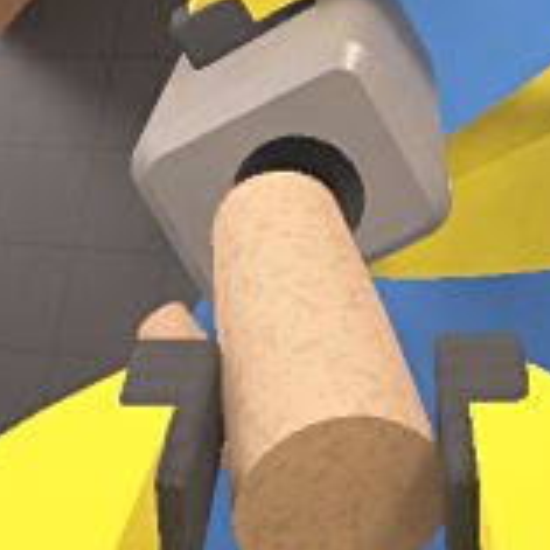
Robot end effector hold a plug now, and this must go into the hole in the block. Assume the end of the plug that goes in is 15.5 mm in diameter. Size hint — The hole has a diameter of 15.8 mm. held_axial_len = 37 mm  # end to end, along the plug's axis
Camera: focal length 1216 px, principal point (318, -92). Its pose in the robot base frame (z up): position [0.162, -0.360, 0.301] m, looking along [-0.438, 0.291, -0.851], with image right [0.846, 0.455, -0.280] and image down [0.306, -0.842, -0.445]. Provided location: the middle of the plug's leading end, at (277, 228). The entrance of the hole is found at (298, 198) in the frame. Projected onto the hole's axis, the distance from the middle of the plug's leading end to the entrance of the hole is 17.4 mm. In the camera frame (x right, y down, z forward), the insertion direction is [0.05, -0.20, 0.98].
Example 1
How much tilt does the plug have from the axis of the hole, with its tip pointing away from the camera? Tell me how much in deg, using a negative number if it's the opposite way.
-5
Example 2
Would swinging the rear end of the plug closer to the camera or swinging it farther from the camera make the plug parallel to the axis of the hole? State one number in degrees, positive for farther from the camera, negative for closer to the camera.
-5
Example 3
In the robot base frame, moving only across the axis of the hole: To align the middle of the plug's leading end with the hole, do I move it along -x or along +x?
+x
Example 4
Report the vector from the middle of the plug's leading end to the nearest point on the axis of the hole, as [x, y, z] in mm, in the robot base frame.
[1.9, -3.1, -3.1]
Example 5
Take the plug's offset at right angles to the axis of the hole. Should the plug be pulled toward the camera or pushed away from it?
pushed
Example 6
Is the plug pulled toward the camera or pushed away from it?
pulled
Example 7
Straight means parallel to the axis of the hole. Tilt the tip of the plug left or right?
Right
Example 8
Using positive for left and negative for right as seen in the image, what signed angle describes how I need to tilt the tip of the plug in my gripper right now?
-13°
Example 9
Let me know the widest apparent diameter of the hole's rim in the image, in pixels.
134
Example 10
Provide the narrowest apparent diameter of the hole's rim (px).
124
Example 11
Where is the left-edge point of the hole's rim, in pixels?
(231, 187)
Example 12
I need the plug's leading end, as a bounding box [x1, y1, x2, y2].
[213, 171, 340, 283]
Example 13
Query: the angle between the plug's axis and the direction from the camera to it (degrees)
34
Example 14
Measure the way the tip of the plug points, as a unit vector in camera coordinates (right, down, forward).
[-0.16, -0.31, 0.94]
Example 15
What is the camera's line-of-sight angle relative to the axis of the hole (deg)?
25
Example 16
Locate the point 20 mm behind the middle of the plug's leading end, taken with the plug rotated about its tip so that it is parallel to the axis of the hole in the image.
(257, 333)
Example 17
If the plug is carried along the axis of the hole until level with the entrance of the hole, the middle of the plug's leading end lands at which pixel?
(289, 161)
